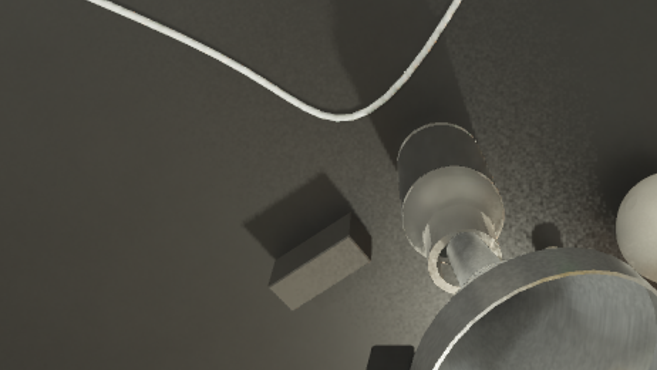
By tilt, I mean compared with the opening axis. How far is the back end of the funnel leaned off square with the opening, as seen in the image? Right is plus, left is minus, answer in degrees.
9°

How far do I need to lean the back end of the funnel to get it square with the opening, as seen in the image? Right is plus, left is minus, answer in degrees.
-9°

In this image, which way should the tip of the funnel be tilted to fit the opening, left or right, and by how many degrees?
Right, 9 degrees

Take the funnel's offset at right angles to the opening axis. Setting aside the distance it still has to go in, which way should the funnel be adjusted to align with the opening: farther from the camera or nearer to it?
Farther

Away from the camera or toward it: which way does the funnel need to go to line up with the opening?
away
